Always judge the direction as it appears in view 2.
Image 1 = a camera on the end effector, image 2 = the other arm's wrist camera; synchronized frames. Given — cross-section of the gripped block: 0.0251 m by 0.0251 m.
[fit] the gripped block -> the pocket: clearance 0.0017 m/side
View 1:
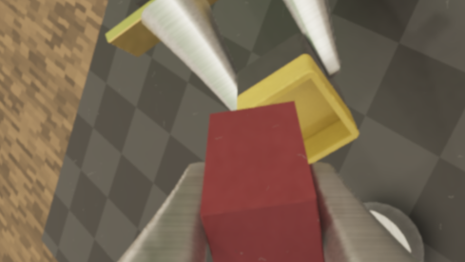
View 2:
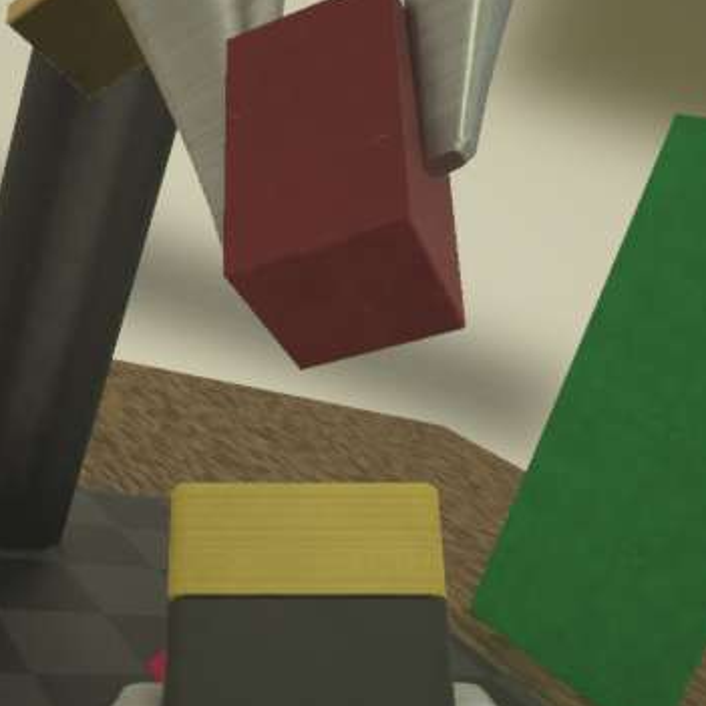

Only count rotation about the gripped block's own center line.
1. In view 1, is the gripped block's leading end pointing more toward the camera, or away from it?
Away

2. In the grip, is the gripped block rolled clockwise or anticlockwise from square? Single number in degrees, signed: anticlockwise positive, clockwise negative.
-10

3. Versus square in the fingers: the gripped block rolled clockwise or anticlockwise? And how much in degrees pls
Clockwise, 10°
